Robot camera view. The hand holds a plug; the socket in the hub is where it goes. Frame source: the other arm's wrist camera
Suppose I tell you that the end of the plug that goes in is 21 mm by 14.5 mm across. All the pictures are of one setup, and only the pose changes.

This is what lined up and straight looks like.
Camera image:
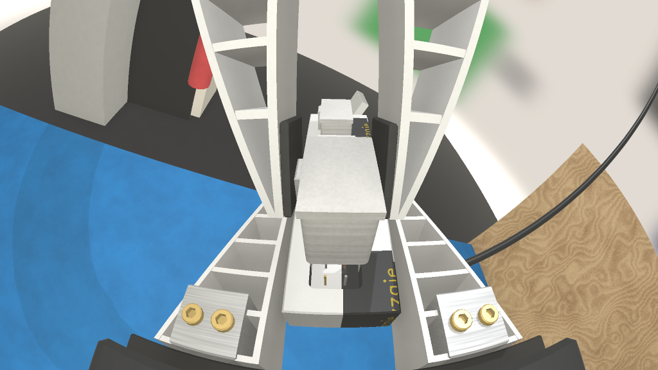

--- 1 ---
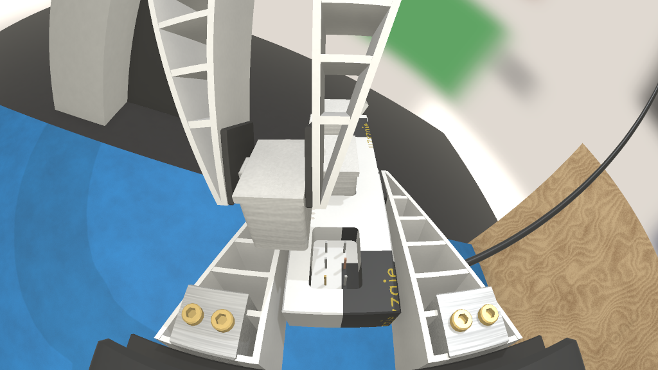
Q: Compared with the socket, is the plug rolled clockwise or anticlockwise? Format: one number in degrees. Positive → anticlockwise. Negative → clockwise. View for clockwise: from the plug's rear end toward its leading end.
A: 0

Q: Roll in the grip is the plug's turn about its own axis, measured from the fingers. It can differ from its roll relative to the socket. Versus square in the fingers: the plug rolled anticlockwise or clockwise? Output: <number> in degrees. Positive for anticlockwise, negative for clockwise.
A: 0

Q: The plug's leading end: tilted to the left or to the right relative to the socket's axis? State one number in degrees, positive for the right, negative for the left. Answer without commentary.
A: -1

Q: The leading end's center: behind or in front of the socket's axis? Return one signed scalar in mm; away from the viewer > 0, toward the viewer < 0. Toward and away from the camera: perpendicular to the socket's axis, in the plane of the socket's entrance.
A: 8

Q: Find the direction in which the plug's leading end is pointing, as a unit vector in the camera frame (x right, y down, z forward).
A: [-0.01, 0.75, 0.66]

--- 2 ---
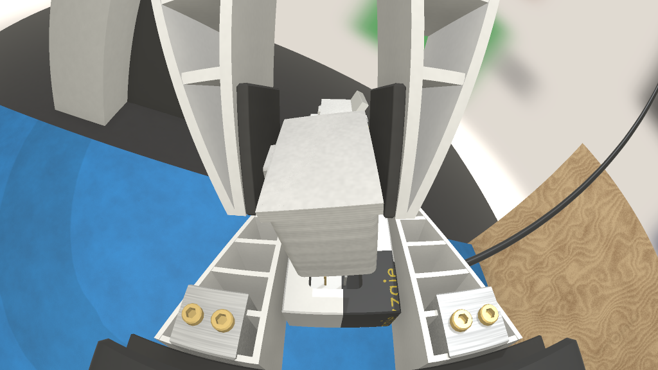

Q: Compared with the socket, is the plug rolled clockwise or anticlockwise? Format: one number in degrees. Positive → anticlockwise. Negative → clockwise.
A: 0

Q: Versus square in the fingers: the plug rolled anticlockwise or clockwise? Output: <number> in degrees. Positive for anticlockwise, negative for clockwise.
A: 0

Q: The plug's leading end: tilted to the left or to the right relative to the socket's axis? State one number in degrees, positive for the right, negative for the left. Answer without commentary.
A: 8

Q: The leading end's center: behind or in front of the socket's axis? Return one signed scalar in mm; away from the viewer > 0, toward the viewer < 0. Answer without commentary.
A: -8

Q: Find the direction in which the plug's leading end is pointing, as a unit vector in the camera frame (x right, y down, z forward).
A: [0.13, 0.72, 0.68]

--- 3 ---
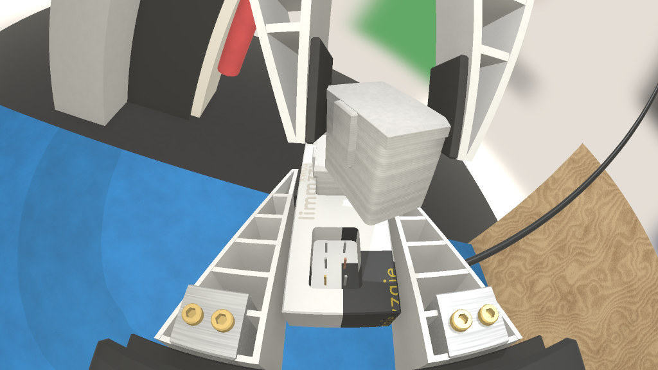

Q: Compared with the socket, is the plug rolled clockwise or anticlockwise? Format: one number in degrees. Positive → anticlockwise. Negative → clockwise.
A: 25

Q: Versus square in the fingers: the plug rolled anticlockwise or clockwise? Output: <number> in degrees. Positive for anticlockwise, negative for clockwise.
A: 32

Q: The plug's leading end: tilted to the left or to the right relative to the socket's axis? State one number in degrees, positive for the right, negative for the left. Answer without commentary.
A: -1

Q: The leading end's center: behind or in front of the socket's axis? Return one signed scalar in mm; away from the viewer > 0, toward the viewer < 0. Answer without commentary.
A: 4

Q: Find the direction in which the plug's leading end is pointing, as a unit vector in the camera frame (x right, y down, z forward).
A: [-0.03, 0.76, 0.65]

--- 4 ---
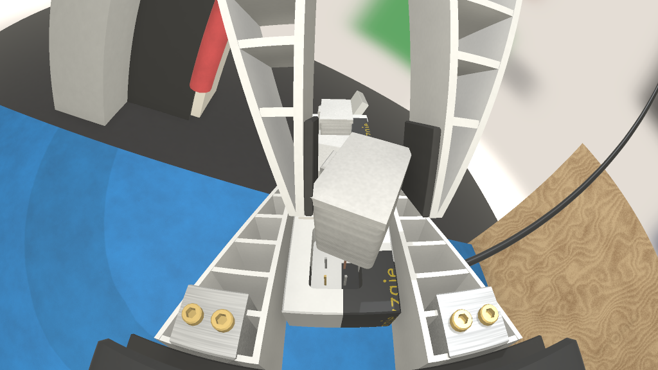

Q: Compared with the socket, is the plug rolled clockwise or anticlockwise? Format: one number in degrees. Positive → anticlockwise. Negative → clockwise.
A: -25

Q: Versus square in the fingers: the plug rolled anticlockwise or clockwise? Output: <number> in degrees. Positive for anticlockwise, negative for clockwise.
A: -25

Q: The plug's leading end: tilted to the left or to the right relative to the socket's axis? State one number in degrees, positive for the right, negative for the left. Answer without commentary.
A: 1

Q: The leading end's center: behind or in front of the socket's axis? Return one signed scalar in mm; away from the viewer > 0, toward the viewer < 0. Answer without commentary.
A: 1

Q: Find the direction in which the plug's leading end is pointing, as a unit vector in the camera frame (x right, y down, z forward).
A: [0.01, 0.70, 0.71]

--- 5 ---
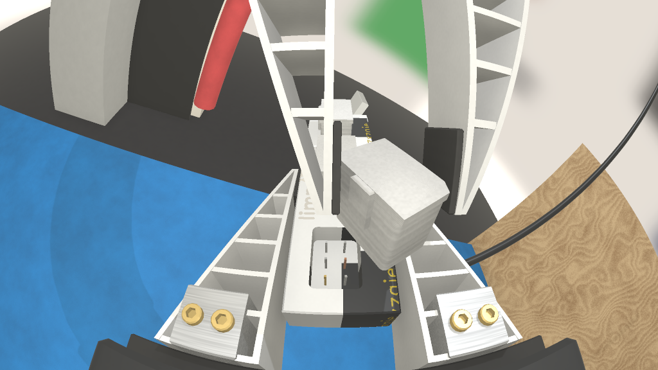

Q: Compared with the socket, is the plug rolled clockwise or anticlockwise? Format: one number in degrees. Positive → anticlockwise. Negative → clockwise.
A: 32

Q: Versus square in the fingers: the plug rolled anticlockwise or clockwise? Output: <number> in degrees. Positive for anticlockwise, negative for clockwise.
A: 32

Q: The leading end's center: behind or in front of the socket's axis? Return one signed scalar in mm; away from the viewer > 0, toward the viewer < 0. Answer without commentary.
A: 3

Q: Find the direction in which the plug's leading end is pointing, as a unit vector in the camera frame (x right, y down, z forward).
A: [-0.01, 0.76, 0.65]

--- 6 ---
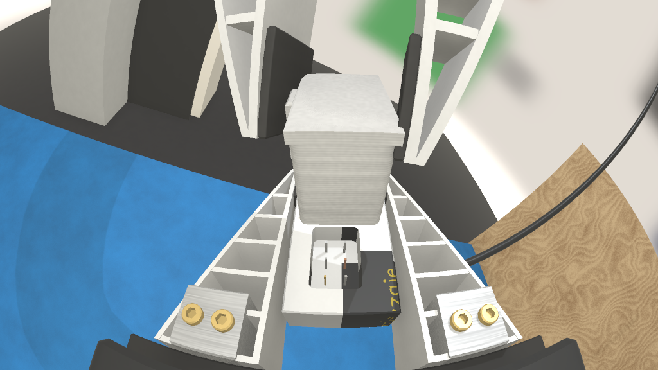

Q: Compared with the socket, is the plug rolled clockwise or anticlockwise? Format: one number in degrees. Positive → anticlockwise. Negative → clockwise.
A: 0

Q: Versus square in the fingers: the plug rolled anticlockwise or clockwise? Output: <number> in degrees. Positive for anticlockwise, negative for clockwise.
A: 15

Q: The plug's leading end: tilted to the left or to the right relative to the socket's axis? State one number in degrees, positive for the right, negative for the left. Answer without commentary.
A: 0

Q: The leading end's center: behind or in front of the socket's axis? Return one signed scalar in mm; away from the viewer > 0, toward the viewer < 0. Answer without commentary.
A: 0

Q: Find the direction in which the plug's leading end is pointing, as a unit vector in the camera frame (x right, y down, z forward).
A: [0.00, 0.72, 0.69]

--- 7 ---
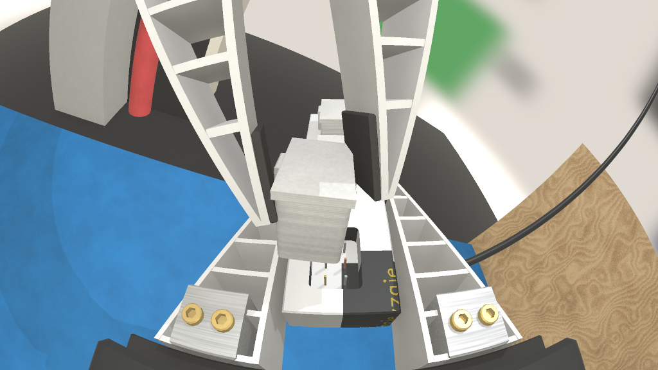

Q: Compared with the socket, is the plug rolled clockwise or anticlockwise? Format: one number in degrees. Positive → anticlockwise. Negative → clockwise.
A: -2

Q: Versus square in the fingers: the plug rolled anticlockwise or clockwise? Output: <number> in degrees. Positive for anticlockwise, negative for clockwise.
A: -17

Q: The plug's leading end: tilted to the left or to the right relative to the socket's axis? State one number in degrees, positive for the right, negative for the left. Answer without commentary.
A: -6

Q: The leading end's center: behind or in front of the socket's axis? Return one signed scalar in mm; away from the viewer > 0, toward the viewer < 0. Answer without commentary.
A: 0

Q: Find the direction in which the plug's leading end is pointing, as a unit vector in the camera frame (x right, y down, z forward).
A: [-0.11, 0.81, 0.57]
